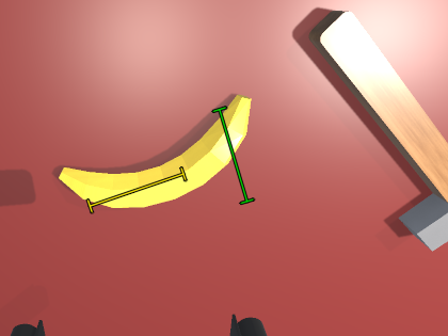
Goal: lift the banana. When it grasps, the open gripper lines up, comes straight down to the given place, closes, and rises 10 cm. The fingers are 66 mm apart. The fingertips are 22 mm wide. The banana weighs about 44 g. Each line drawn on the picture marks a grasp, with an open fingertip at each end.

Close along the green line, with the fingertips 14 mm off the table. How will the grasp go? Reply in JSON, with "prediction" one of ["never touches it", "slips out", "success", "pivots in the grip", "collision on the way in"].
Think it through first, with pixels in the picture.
Open fingertips: (219, 109) and (247, 201)
Way in: clear.
The fingers overlap it by 8 mm from their tips.
They meet a corner or a slope.
That's too steep for friction to hold.
Answer: {"prediction": "slips out"}
